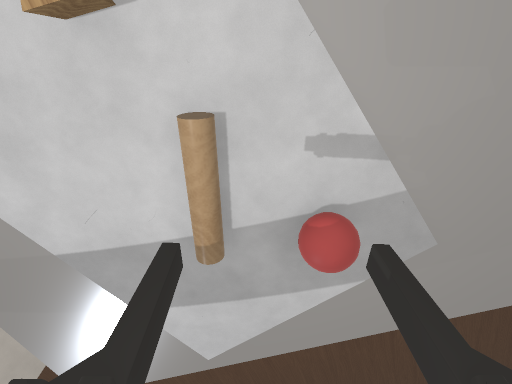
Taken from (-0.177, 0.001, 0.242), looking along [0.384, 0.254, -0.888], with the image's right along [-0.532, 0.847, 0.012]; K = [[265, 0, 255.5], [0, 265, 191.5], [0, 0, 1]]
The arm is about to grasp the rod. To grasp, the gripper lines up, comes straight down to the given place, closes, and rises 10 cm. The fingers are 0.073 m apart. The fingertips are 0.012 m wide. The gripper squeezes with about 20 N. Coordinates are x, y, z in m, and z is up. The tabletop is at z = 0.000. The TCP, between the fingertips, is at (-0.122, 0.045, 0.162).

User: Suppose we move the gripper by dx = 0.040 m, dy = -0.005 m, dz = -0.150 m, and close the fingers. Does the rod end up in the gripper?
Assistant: No.

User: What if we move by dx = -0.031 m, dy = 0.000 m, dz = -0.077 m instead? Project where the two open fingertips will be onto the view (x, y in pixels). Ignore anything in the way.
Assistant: (233, 135) and (354, 136)

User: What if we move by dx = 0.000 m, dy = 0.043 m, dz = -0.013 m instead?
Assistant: (271, 274) and (425, 275)

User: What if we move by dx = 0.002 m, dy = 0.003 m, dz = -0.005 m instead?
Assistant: (189, 253) and (366, 254)

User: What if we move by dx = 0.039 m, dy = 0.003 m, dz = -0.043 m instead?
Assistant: (175, 251) and (298, 252)
